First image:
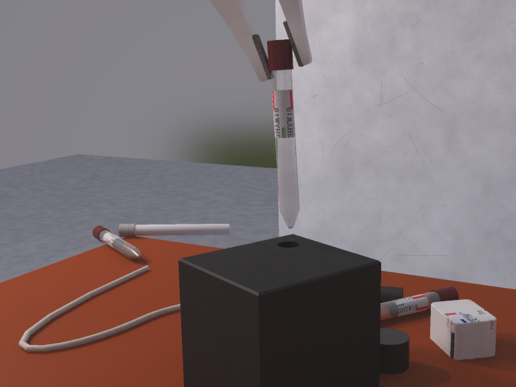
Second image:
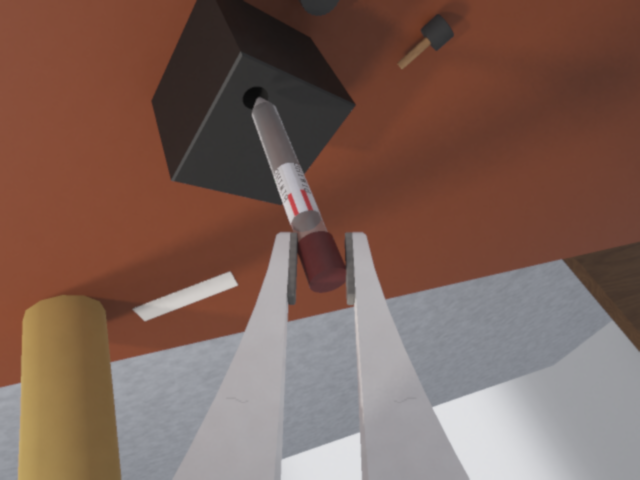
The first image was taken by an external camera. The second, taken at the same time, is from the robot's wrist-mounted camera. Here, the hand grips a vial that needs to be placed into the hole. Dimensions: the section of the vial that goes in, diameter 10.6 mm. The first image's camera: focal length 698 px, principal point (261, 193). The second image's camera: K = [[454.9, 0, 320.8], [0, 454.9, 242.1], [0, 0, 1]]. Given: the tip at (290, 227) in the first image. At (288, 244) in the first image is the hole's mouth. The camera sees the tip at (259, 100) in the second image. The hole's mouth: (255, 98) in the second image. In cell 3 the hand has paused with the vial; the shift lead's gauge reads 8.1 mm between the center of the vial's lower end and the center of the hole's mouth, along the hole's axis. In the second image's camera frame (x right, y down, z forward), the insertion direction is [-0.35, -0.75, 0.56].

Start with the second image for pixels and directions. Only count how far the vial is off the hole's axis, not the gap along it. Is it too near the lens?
Yes
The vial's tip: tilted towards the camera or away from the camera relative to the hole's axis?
away
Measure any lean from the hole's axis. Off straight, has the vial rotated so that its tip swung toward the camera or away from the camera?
Away from the camera
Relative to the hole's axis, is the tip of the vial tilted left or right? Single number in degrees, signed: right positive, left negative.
3
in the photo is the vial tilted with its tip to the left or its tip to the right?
right
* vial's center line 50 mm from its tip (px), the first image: (285, 134)
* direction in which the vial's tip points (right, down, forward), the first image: [0.07, 0.99, 0.16]
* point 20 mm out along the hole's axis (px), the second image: (268, 125)
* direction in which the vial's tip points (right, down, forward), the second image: [-0.30, -0.75, 0.59]
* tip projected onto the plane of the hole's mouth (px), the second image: (254, 89)
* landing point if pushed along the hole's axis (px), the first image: (290, 242)
